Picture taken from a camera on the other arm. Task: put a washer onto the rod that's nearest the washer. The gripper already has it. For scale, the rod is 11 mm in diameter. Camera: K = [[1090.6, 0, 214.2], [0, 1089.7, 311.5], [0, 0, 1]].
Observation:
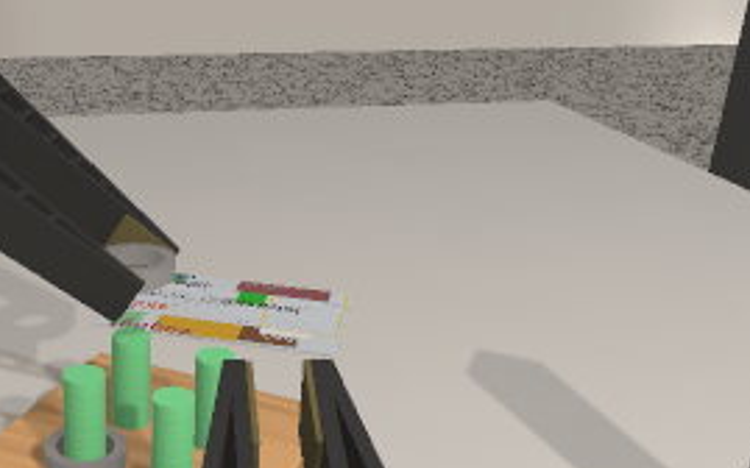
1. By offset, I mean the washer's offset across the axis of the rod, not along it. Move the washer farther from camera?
No
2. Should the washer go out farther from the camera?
No
